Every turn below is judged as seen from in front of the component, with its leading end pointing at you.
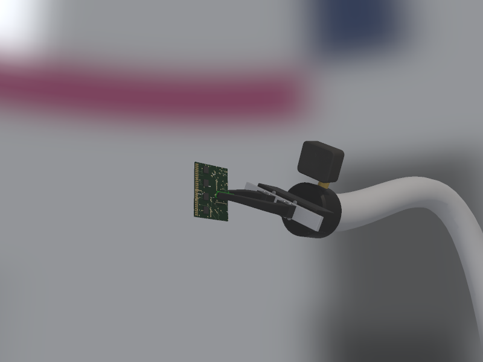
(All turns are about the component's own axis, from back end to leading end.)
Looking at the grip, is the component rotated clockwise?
no
